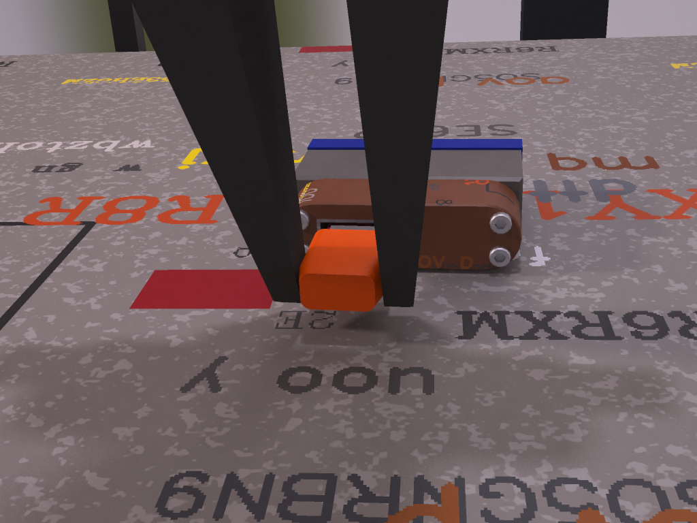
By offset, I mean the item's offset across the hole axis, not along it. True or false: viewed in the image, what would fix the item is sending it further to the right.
False
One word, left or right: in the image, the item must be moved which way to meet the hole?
left
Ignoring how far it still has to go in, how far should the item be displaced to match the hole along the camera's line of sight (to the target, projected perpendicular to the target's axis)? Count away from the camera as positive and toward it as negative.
+3.7 mm
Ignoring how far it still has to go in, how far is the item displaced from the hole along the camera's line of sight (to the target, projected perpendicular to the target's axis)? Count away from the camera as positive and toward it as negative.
-3.7 mm
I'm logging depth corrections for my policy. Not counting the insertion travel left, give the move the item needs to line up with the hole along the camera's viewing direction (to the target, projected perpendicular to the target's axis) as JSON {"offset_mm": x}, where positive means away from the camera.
{"offset_mm": 3.7}
